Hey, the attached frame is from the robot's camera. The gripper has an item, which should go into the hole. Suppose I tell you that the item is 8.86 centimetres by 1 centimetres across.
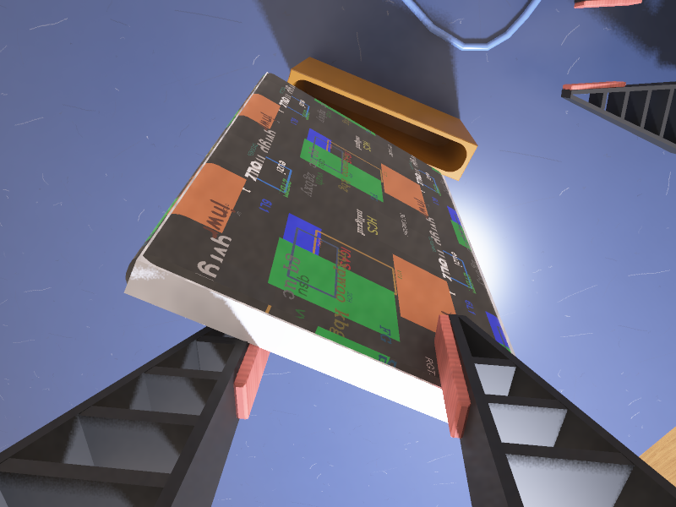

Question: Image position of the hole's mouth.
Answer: (378, 127)
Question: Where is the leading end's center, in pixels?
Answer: (355, 134)
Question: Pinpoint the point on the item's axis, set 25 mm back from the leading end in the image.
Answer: (355, 157)
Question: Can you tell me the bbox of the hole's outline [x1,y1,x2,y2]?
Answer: [289, 80, 466, 171]
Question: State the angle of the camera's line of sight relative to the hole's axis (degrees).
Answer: 13
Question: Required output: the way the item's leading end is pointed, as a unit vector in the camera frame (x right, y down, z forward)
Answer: [0.03, -0.57, 0.82]
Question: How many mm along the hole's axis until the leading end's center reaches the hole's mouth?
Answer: Can't tell exactly from nearly end-on: probably 22 to 45 mm. A side view would settle it.
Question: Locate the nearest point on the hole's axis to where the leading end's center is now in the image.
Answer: (377, 145)
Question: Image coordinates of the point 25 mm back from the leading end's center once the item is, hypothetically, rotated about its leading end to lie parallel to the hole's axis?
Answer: (351, 150)
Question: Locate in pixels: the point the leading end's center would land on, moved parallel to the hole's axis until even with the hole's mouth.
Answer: (358, 117)
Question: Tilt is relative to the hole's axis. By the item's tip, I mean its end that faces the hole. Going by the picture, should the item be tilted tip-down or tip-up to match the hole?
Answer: tip-down
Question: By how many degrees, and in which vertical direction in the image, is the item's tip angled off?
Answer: 6° up
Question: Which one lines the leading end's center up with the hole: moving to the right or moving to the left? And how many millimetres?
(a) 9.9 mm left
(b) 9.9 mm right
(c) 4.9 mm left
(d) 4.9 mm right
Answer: b
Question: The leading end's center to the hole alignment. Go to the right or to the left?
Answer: right
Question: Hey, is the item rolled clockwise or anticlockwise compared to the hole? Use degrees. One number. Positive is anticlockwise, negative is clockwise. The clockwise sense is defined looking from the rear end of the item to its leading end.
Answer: -10
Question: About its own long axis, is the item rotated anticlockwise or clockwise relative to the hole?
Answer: clockwise
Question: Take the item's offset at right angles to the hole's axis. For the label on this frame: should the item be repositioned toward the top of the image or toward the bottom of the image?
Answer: Bottom
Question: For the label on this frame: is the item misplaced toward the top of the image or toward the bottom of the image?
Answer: Top
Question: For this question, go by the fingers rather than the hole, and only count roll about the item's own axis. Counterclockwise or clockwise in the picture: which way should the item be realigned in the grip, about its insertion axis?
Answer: counterclockwise
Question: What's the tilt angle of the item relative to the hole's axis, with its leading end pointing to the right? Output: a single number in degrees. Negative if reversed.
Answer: -4
